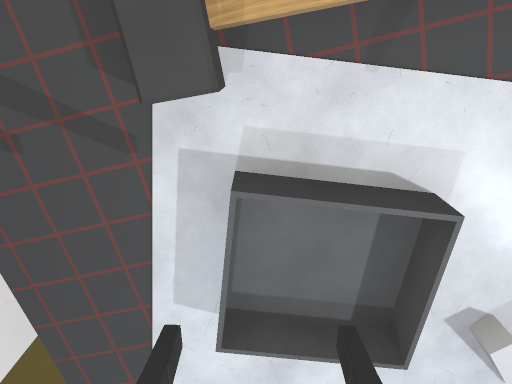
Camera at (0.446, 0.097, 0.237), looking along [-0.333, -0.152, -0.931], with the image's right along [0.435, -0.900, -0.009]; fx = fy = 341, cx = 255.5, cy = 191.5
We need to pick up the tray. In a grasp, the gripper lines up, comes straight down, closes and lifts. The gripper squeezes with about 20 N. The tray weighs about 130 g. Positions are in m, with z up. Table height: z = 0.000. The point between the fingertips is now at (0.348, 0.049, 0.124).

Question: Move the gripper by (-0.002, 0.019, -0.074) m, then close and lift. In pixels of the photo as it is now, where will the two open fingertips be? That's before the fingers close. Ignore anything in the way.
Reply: (177, 237) and (284, 237)

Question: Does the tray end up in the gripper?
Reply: No
